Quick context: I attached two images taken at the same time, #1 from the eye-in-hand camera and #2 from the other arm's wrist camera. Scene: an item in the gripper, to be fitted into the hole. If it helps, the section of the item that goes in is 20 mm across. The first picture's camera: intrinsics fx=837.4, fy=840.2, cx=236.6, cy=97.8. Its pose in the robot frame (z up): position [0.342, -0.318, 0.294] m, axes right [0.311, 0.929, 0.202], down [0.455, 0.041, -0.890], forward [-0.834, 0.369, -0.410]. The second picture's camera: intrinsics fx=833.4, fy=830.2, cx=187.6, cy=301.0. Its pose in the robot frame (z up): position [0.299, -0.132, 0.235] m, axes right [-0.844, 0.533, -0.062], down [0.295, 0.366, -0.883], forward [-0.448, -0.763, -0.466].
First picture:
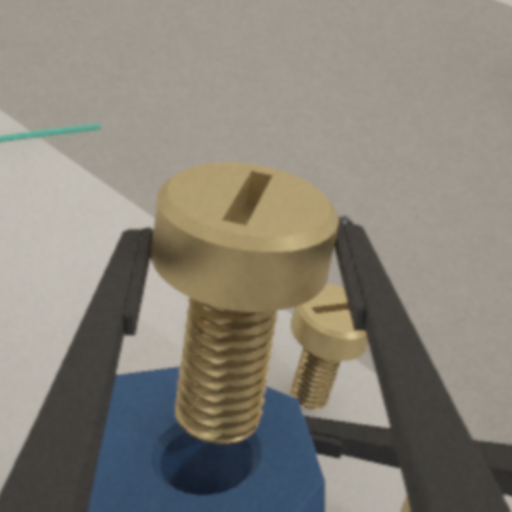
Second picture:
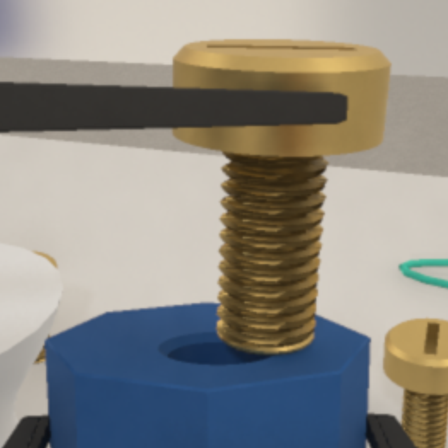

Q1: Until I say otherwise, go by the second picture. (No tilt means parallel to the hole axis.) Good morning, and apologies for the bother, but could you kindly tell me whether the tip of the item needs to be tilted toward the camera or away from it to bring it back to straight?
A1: Toward
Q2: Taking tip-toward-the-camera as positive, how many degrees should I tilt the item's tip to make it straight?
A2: 9 degrees
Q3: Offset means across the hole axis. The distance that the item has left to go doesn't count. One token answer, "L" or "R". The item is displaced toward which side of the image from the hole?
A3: R
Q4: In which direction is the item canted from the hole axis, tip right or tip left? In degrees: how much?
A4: left, 2°
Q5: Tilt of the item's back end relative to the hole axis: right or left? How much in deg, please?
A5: right, 2°
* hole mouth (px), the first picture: [206, 452]
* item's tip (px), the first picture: [217, 415]
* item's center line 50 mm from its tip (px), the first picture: [245, 220]
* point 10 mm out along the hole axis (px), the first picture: [204, 414]
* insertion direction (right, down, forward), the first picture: [0.04, 0.95, 0.32]
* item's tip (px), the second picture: [265, 335]
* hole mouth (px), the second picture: [218, 347]
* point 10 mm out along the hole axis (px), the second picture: [218, 298]
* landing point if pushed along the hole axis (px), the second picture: [265, 347]
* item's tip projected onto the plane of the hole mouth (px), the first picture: [217, 424]
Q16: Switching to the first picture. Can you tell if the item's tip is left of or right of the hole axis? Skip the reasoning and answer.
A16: right
